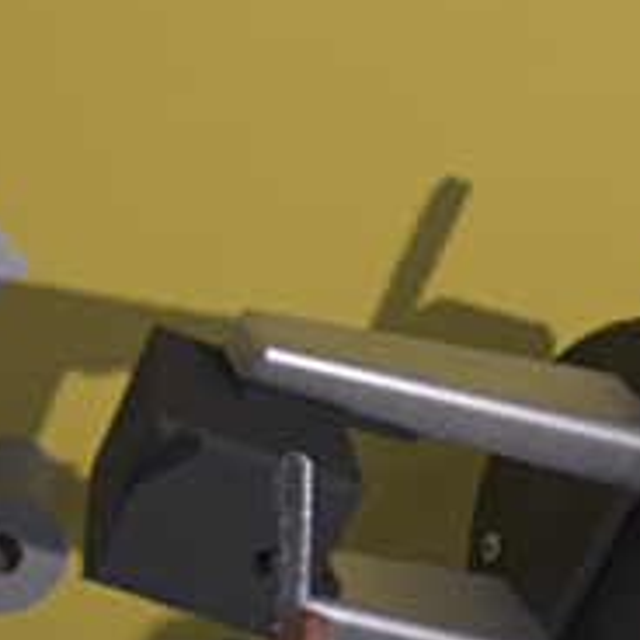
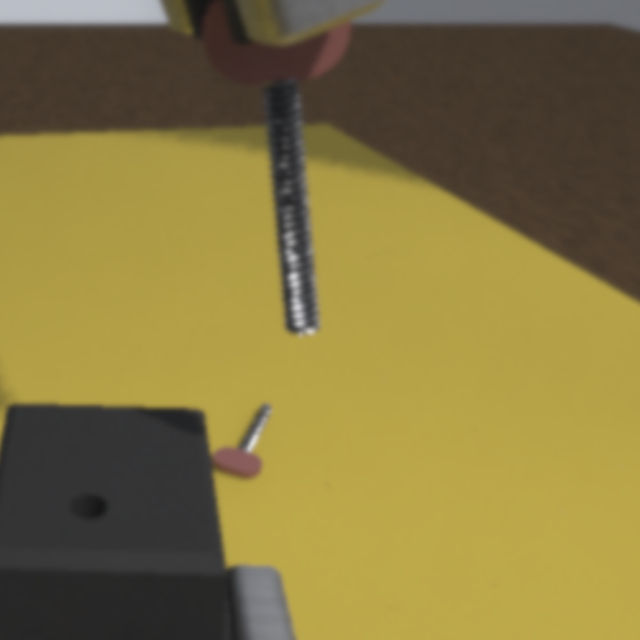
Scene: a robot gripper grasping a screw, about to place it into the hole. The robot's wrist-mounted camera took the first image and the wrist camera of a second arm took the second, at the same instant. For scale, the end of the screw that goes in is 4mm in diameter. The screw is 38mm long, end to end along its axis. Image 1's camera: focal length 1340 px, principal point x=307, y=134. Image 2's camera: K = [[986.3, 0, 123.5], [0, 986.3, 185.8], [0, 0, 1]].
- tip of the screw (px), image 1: x=295, y=467
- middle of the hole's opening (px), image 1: x=265, y=563
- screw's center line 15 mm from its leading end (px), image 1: x=290, y=554
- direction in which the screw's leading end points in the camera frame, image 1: [0.02, -0.38, 0.93]
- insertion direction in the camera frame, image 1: [-0.11, -0.26, 0.96]
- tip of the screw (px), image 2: x=302, y=328
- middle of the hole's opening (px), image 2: x=88, y=506
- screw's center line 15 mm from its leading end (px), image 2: x=290, y=197
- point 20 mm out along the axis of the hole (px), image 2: x=93, y=340
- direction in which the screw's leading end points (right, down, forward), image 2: [0.13, 0.96, 0.26]
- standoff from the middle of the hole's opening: 18 mm
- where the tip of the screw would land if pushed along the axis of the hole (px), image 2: x=287, y=468
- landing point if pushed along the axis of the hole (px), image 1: x=280, y=397

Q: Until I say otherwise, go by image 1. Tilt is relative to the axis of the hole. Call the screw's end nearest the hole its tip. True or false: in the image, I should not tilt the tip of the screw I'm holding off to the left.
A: False

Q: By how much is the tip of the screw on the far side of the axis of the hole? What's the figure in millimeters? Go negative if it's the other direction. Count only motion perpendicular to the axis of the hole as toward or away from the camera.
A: -23

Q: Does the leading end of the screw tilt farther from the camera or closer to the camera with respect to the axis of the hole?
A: closer

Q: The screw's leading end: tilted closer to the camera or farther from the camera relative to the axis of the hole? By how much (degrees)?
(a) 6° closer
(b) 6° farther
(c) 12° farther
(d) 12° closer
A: a

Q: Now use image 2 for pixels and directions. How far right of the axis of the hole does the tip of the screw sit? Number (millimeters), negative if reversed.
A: +22

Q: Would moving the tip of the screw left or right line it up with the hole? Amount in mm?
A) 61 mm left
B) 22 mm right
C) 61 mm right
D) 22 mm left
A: D
